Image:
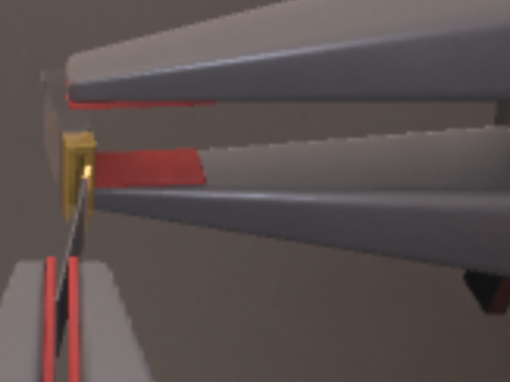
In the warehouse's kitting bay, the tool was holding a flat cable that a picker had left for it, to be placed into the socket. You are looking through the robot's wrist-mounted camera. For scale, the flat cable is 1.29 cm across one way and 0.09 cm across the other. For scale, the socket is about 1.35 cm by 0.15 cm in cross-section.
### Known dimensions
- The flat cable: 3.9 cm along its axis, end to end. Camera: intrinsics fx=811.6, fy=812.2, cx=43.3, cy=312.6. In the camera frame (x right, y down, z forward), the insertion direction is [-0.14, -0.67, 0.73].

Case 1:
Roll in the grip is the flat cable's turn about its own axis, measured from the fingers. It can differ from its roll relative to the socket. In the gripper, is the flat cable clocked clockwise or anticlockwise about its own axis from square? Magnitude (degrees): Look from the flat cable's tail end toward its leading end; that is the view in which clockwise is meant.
0°
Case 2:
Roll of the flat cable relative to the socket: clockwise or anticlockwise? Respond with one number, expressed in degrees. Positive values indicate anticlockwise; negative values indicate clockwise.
0
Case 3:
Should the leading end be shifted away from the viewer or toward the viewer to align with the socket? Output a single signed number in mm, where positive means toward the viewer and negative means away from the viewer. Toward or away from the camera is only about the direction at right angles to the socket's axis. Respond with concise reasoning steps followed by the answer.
Leading end at (87, 194), socket at (80, 184)
Gap along the axis ≈ 6.7 mm
Pushed straight in, it lands at (81, 175)
Its miss has a component of 8.5 px toward the viewer
Scale that way ≈ 4.14 px/mm
Offset = 8.5 / 4.14 = 2.1 mm
Answer: -2.1
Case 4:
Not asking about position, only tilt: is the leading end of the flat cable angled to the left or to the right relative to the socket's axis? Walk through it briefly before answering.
Leading end at (87, 194)
30 mm back along its center line: (64, 294)
If it were straight, that would be at (119, 295)
The difference has a component of 52.3 px to the left
At about 6.0 px/mm, that's 52.3 / 6.0 = 8.7 mm
Its tail end leans asin(8.7 / 30) = 17° that way, so its leading end points to the right
Answer: Right
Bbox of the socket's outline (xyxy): [76, 155, 85, 212]
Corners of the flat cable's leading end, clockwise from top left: (86, 165), (90, 165), (88, 221), (84, 221)
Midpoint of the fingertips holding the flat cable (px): (62, 285)
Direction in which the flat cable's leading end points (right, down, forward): [0.17, -0.66, 0.73]
